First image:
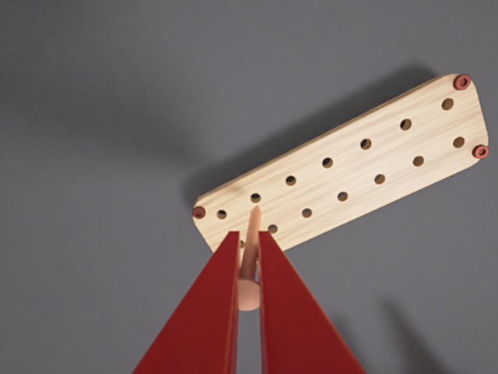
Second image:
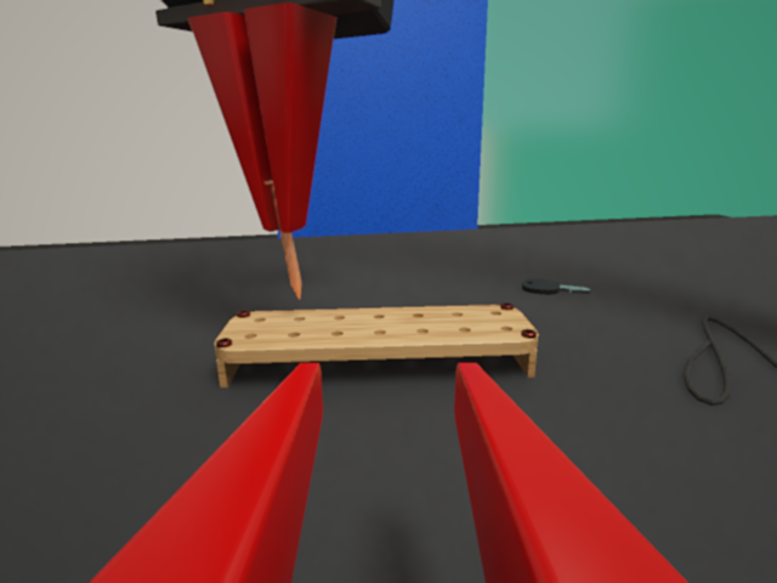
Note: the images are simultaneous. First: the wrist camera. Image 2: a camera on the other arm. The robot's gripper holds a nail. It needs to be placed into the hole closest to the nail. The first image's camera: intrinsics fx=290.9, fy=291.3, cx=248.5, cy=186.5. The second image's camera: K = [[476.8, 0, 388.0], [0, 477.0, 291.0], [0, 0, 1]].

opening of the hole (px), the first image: (255, 198)
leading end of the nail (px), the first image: (257, 205)
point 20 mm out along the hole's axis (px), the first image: (256, 215)
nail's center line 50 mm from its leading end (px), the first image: (246, 281)
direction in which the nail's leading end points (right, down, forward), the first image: [0.09, -0.39, 0.92]
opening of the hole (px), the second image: (299, 318)
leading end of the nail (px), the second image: (299, 298)
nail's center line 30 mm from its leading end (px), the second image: (286, 237)
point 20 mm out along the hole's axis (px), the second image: (296, 278)
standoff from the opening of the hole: 10 mm
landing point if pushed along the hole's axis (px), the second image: (301, 318)
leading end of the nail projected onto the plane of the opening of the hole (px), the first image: (256, 197)

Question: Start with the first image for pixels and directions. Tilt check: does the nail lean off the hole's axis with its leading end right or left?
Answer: right

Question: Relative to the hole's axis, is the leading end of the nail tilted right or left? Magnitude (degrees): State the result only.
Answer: right, 5 degrees

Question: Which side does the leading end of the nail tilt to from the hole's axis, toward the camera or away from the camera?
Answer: toward

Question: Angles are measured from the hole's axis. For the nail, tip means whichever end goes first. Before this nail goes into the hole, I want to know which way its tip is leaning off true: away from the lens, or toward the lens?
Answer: Toward the lens
